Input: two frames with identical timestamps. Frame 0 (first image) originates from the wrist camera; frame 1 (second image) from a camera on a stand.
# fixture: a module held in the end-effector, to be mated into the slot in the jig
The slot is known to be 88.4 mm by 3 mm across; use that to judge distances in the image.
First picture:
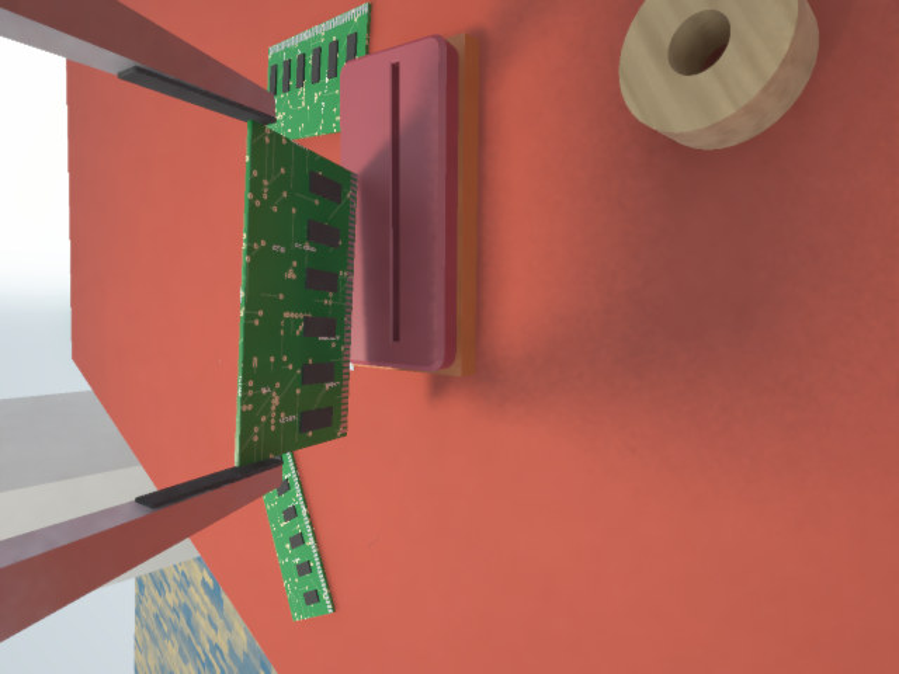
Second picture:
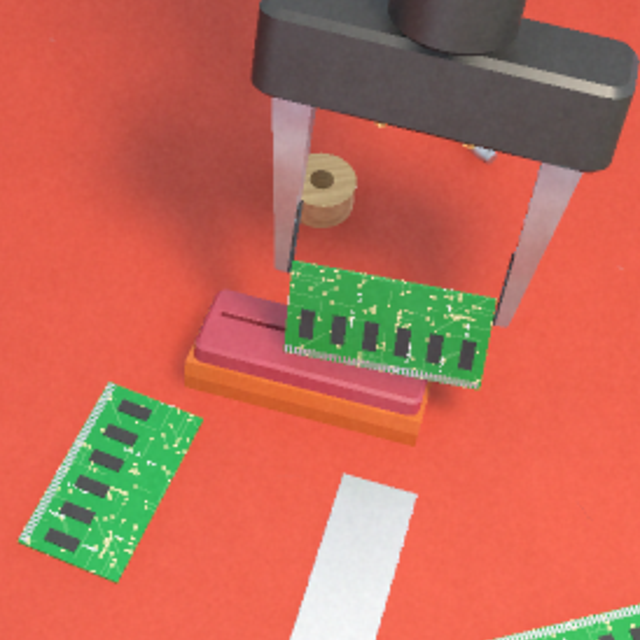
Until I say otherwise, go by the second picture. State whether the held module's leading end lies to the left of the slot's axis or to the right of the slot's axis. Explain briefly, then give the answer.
Leading end at (381, 370), slot at (315, 337)
Gap along the axis ≈ 4.4 mm
Pushed straight in, it lands at (379, 377)
Its miss has a component of 70.8 px to the right
Scale that way ≈ 2.27 px/mm
Offset = 70.8 / 2.27 = 31.2 mm
Final answer: Right

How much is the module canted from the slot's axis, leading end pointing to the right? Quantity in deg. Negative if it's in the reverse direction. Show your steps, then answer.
Leading end at (381, 370)
30 mm back along its center line: (389, 312)
If it were straight, that would be at (392, 319)
The difference has a component of 4.6 px to the left
At about 2.37 px/mm, that's 4.6 / 2.37 = 1.9 mm
Its tail end leans asin(1.9 / 30) = 4° that way, so its leading end points to the right
Final answer: 4

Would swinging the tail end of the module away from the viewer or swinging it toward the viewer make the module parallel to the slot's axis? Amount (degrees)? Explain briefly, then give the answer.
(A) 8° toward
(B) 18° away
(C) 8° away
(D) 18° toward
If it were straight, the module would be seen about 47° from end-on
It's seen about 55° from end-on
Its tail end leans 55 - 47 = 8° away from the viewer, so its leading end points toward the viewer
Final answer: A

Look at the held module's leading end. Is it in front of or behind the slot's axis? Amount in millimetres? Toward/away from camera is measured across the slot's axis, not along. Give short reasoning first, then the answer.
The second picture: leading end at (381, 370), slot at (315, 337)
The first picture: leading end at (350, 305), slot at (394, 204)
Let g be the gap along the axis, d the offset away from the second picture's camera, and s the offset to the right in the second picture
s ≈ 31.2 mm
In the second picture it looks -9.2 mm out along the axis: 0.74 g + 0.67 d - 0.02 s = -9.2
In the first picture it looks 7.0 mm out along the axis: 0.63 g - 0.73 d - 0.28 s = 7.0
Solving: g = 4.5 mm, d = -17.7 mm
Final answer: 17.7 mm in front

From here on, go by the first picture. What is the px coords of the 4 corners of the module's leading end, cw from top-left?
(353, 181), (357, 181), (347, 429), (343, 429)

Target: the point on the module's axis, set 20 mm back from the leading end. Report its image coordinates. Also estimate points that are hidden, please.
(311, 301)

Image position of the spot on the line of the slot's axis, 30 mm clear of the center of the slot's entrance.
(326, 187)

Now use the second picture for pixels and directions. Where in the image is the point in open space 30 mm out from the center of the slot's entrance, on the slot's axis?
(324, 286)

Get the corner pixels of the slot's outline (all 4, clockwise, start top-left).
(223, 311), (410, 359), (409, 363), (221, 315)

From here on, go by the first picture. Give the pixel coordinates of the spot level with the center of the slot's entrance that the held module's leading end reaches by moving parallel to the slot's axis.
(359, 305)
